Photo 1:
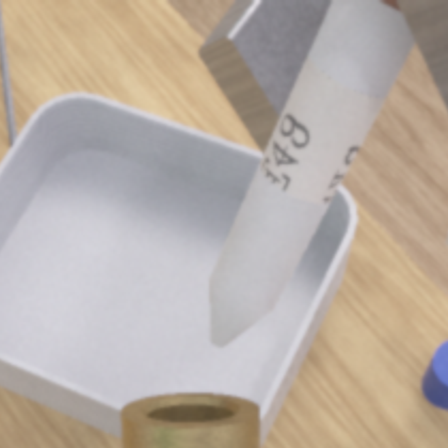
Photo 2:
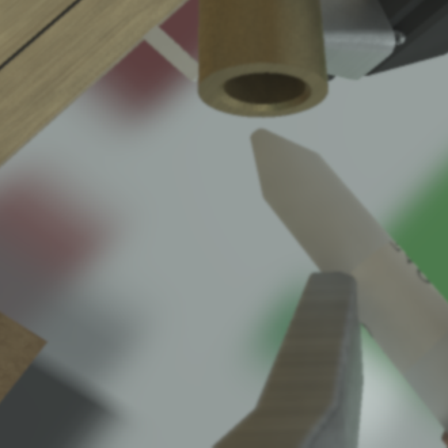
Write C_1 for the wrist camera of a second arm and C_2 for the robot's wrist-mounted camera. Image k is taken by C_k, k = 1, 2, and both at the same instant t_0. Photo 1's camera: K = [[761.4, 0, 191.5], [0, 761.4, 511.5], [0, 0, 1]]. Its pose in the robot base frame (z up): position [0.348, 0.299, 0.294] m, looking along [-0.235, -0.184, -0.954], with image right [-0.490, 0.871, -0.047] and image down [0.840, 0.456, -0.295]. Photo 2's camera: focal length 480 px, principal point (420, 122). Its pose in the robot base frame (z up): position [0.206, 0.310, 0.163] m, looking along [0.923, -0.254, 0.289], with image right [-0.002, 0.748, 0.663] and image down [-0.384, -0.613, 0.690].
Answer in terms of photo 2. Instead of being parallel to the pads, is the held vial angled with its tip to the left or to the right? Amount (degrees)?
Left, 41 degrees
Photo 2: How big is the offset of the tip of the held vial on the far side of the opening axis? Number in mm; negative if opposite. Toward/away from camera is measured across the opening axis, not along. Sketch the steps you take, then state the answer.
Photo 2: tip at (257, 133), opening at (265, 93)
Photo 1: tip at (217, 342), opening at (190, 408)
Let g be the gap along the axis, d the offset away from photo 2's camera, and s the offset to the right in photo 2
s ≈ -1.8 mm
In photo 2 it looks 7.4 mm out along the axis: 0.9 g + 0.43 d = 7.4
In photo 1 it looks 5.2 mm across the axis (right is positive): -0.92 d + 0.38 s = 5.2
Solving: g = 11.3 mm, d = -6.4 mm
So: -6.4
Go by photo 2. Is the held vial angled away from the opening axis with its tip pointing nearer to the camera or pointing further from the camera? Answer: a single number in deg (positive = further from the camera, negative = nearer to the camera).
12
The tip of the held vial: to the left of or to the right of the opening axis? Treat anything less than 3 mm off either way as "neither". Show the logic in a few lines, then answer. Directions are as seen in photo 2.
Tip at (257, 133), opening at (265, 93)
Gap along the axis ≈ 11.3 mm
Pushed straight in, it lands at (255, 79)
Its miss has a component of 9.7 px to the left
Scale that way ≈ 5.26 px/mm
Offset = 9.7 / 5.26 = 1.8 mm
So: neither
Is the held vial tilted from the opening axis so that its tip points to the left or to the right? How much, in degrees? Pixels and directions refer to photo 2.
Left, 31 degrees
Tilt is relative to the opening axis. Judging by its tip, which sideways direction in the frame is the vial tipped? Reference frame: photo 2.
Left
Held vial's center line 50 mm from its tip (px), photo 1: (356, 57)
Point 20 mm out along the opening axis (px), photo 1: (188, 296)
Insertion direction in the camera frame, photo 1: [0.01, 0.92, 0.38]
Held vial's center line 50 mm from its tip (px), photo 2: (441, 357)
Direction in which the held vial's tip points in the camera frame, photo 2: [-0.67, -0.68, 0.29]
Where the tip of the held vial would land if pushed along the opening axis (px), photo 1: (218, 402)
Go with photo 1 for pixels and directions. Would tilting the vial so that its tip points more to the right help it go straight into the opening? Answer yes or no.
yes
